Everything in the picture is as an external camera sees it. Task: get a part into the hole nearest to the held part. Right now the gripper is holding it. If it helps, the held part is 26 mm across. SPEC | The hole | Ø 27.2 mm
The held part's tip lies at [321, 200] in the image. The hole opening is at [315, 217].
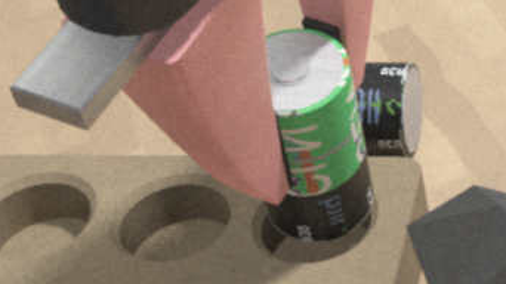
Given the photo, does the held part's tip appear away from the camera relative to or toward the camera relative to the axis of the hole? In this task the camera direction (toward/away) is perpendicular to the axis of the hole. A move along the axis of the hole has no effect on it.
away

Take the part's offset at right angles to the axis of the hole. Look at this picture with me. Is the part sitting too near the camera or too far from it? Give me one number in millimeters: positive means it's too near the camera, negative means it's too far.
-3 mm

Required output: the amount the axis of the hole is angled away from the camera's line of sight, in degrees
46.9°

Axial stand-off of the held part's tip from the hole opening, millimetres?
2 mm

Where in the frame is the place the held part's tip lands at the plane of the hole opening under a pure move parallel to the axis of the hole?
[322, 206]

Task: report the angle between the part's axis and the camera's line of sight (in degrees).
37.0°

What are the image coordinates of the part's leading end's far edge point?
[311, 160]

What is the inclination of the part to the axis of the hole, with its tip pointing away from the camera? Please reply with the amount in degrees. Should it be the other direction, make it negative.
10.4

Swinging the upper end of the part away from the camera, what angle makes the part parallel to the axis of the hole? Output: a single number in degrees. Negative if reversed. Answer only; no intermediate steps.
10.4

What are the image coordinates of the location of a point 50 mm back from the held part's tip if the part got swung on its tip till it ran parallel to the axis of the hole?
[284, 43]

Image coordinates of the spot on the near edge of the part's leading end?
[330, 241]

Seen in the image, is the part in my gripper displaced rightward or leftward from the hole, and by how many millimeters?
Rightward, 2 mm

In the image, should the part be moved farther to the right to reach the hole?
No

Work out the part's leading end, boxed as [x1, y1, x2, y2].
[268, 158, 373, 243]
